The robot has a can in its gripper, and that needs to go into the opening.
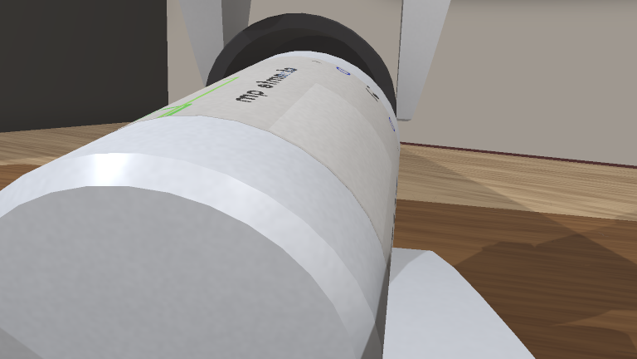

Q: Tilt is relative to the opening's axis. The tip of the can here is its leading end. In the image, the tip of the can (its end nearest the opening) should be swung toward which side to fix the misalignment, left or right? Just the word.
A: left
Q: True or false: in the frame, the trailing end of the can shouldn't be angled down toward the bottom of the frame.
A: True
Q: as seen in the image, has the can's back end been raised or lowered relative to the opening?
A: it's been lowered.
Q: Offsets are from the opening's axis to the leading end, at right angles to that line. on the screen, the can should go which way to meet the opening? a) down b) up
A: b
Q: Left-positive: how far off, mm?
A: -5.2 mm
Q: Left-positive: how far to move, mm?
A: 5.2 mm
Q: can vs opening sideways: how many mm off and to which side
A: 5.2 mm, right
